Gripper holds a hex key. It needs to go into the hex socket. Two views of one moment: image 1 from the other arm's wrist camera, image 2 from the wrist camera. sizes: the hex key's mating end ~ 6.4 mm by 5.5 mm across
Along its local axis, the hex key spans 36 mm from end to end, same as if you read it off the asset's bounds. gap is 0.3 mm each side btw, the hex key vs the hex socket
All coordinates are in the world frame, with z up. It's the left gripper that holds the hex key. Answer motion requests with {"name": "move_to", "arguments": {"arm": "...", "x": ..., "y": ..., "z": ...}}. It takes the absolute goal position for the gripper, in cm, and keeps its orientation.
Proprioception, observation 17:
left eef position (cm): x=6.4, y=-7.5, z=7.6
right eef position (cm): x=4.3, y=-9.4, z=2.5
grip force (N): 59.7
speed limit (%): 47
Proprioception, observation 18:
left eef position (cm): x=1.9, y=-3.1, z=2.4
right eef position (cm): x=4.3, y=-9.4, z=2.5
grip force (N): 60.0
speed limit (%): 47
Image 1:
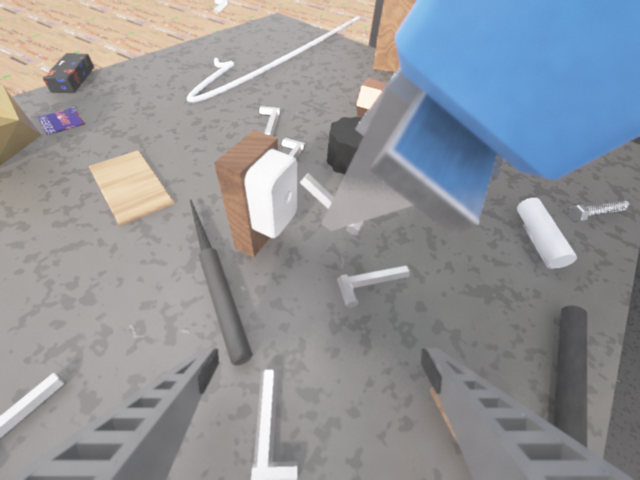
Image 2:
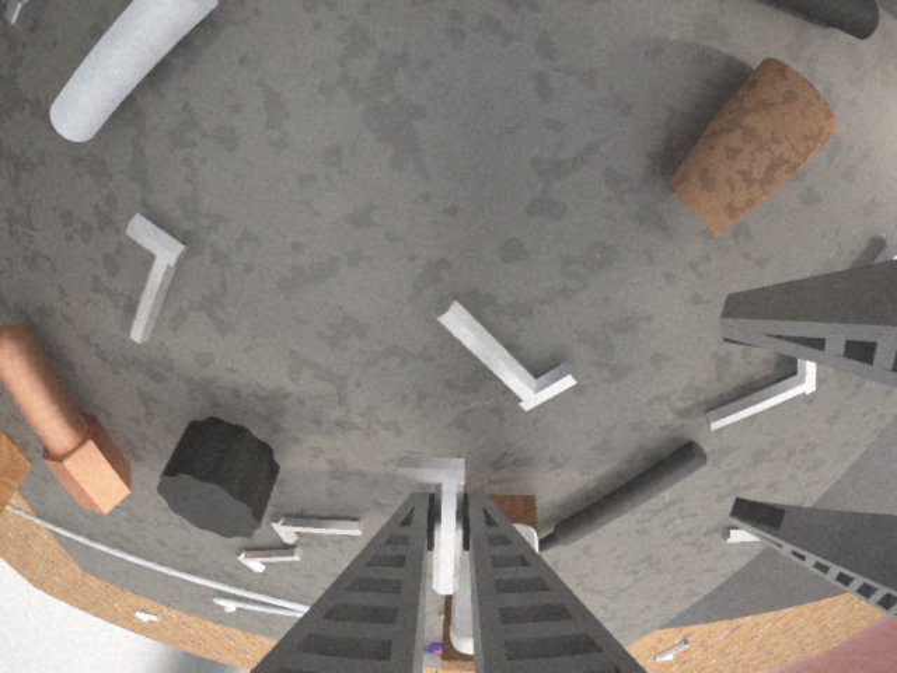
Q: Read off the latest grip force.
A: 60.0 N
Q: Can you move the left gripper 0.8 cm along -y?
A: {"name": "move_to", "arguments": {"arm": "left", "x": 1.9, "y": -3.9, "z": 2.4}}
